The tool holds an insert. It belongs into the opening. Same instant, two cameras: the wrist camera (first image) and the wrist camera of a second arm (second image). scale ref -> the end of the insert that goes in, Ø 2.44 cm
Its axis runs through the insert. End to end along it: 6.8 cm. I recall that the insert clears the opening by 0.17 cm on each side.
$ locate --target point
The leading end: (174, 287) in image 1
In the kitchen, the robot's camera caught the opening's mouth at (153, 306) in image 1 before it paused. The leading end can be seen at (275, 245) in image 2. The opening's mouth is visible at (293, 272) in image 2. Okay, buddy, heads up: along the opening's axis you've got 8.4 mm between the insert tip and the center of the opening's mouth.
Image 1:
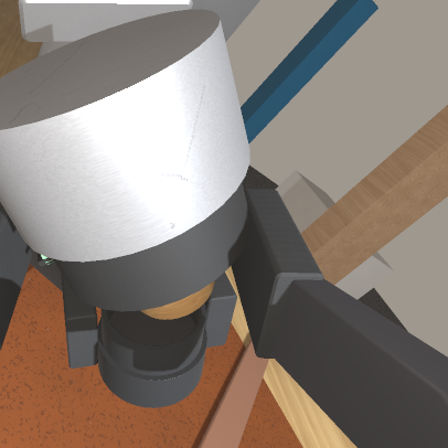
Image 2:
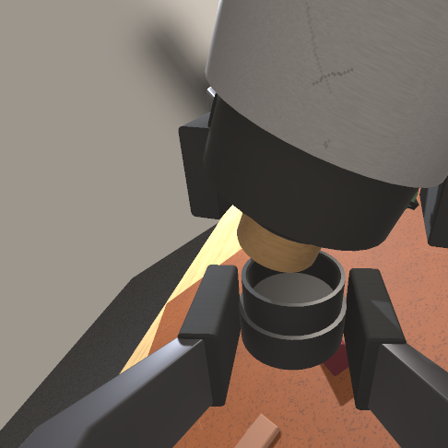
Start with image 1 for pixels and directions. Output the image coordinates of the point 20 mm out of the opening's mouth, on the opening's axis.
(156, 254)

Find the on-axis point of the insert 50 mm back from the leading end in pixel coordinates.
(113, 137)

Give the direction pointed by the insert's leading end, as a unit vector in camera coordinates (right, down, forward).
[0.33, 0.81, 0.49]

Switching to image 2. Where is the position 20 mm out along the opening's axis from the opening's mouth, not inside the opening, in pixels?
(294, 212)

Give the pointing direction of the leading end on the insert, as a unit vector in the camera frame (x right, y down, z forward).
[-0.36, 0.73, 0.58]

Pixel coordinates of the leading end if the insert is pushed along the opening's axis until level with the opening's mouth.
(276, 268)

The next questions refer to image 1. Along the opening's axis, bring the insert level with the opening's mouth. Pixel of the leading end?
(172, 307)

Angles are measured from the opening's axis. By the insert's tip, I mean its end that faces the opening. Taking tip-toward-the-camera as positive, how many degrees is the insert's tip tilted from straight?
-3 degrees

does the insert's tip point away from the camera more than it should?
yes

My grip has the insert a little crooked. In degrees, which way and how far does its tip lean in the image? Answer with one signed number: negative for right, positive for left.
-20°

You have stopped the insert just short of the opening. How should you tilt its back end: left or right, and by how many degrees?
Right, 20°
